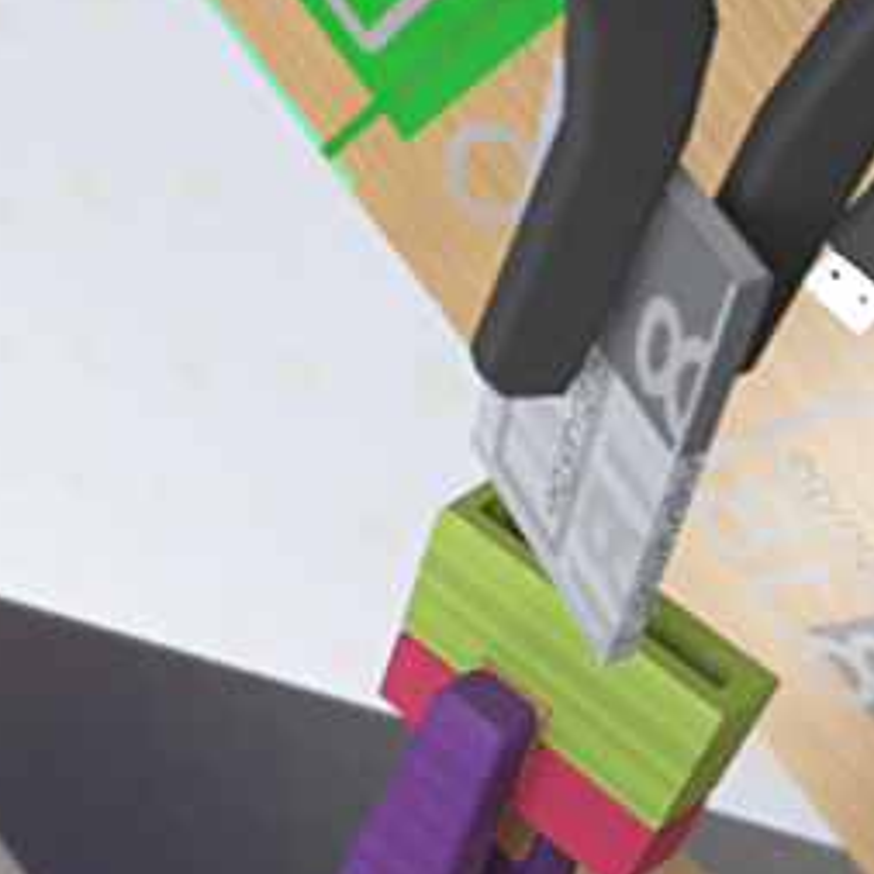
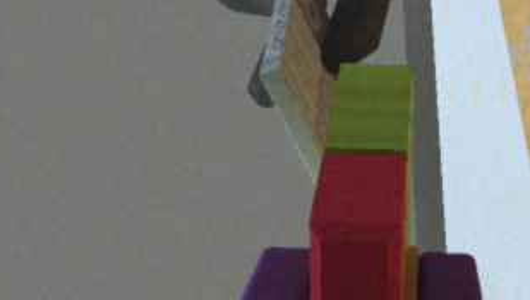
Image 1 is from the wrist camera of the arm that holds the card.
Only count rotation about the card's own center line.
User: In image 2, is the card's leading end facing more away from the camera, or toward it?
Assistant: toward

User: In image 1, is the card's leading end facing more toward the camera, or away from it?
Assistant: away

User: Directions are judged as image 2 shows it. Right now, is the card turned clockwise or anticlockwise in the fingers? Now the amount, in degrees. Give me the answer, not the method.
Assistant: clockwise, 11°

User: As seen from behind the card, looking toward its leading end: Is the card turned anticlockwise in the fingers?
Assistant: yes
